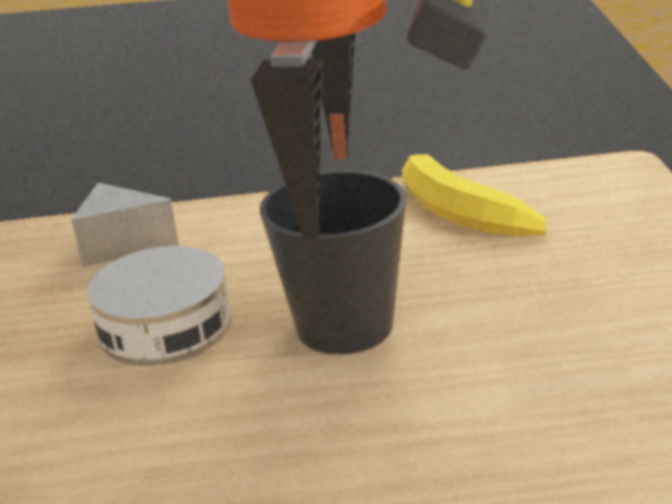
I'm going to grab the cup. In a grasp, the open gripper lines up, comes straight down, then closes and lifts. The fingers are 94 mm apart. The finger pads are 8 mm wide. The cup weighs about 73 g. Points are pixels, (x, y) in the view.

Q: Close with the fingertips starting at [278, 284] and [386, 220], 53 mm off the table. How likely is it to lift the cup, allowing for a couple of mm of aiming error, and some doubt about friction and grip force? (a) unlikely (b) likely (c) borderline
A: b
